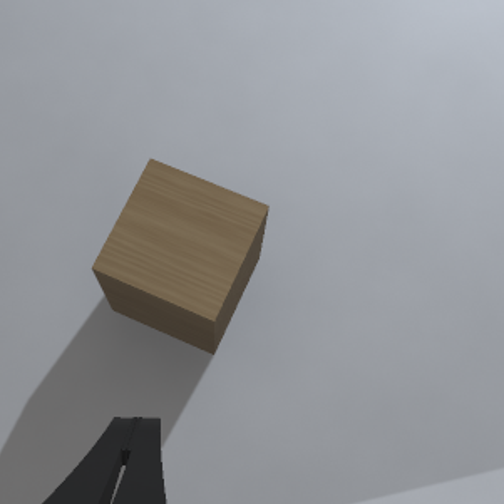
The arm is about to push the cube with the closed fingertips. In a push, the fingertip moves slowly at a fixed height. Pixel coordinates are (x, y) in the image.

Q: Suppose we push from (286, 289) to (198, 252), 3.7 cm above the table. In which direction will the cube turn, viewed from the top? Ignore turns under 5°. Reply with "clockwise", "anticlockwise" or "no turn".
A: no turn
